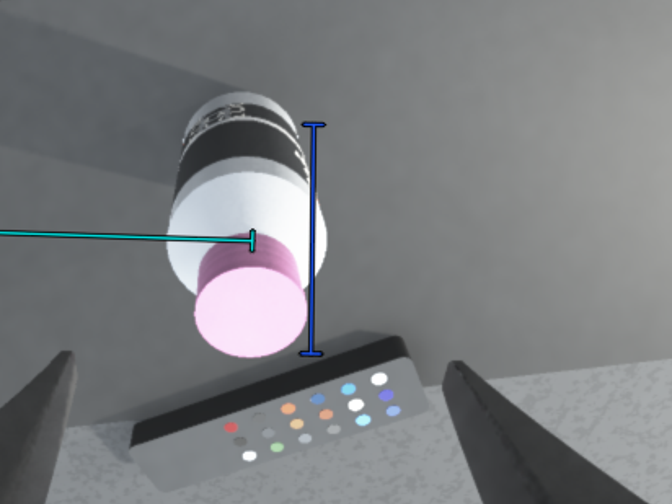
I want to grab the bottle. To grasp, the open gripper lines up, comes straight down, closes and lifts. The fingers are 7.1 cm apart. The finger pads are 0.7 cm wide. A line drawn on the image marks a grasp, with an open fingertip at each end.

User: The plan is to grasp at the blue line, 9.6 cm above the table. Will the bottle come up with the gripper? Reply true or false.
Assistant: false
